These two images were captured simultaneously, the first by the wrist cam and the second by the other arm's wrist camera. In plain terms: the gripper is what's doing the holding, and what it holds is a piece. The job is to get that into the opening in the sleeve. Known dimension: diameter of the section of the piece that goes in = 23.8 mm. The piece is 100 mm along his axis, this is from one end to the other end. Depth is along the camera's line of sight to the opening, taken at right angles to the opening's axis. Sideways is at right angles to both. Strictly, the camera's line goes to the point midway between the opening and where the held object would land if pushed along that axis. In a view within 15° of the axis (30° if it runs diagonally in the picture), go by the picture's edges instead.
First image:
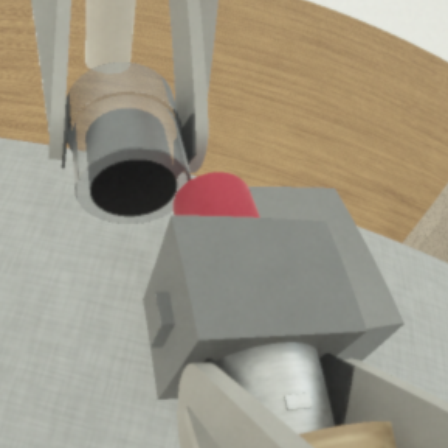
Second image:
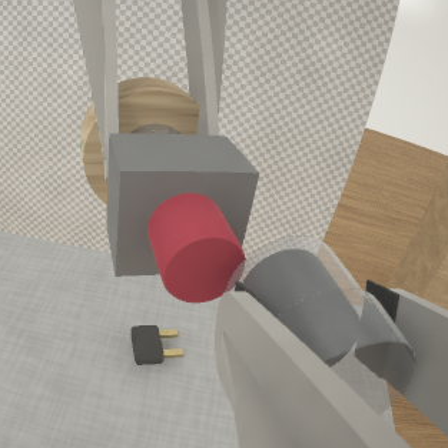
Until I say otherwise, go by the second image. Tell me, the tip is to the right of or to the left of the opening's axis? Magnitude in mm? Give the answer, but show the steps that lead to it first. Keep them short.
Tip at (205, 272), opening at (282, 287)
Gap along the axis ≈ 4.3 mm
Pushed straight in, it lands at (209, 282)
Its miss has a component of 63.4 px left
Scale that way ≈ 3.67 px/mm
Offset = 63.4 / 3.67 = 17.3 mm
Final answer: 17.3 mm left

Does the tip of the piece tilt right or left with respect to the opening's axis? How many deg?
1 deg right

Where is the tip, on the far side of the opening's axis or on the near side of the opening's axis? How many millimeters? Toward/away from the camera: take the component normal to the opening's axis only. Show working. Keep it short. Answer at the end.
The second image: tip at (205, 272), opening at (282, 287)
The first image: tip at (210, 198), opening at (133, 190)
Let g be the gap along the axis, d the offset away from the second image's camera, and s the offset to the right in the second image
s ≈ -17.3 mm
In the second image it looks 14.2 mm out along the axis: 0.73 g - 0.68 d - 0.07 s = 14.2
In the first image it looks 5.1 mm out along the axis: 0.76 g + 0.44 d - 0.48 s = 5.1
Solving: g = 4.2 mm, d = -14.6 mm
Final answer: 14.6 mm to the near side

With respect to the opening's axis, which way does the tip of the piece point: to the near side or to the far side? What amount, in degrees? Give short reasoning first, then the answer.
Tip at (205, 272)
50 mm back along its center line: (166, 185)
If it were straight, that would be at (171, 190)
The difference has a component of 6.4 px to the near side
At about 2.43 px/mm, that's 6.4 / 2.43 = 2.6 mm
Its tail end leans asin(2.6 / 50) = 3° that way, so its tip points to the far side
Final answer: 3 deg to the far side
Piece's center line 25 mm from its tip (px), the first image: (232, 269)
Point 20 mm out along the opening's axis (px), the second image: (259, 247)
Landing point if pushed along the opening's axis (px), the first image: (207, 187)
